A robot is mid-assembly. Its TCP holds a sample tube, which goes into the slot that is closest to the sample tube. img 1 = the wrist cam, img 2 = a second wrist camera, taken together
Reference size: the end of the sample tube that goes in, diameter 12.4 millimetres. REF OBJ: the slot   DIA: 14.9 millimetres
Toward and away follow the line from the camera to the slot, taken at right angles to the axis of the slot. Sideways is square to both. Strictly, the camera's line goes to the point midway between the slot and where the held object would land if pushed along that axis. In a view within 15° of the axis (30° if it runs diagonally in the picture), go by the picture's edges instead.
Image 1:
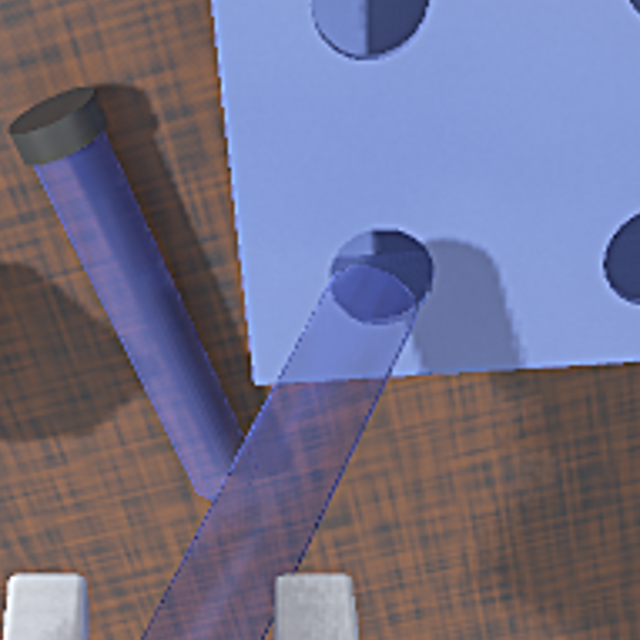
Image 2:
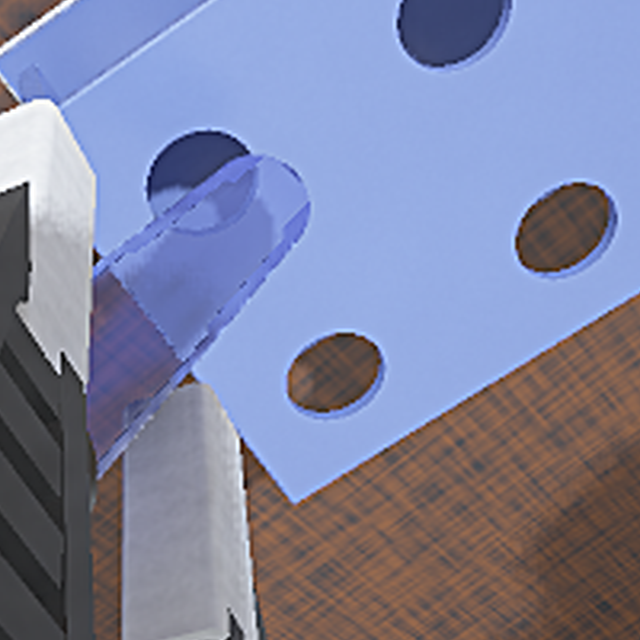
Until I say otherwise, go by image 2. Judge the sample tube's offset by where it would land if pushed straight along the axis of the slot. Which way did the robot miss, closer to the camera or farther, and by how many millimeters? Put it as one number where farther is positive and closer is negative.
-1 mm

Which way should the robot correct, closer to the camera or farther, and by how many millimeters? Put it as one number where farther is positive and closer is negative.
+1 mm

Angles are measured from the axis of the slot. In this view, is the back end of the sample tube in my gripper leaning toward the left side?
Yes

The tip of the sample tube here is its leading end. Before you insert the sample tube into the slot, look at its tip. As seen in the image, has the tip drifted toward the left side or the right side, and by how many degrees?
The right side, 20.8 degrees

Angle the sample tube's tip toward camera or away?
toward

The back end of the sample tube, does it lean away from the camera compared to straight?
No

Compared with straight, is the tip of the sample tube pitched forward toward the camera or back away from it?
The tip is pitched back away from the camera.

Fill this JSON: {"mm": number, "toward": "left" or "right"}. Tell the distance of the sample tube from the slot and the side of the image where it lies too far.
{"mm": 5, "toward": "right"}
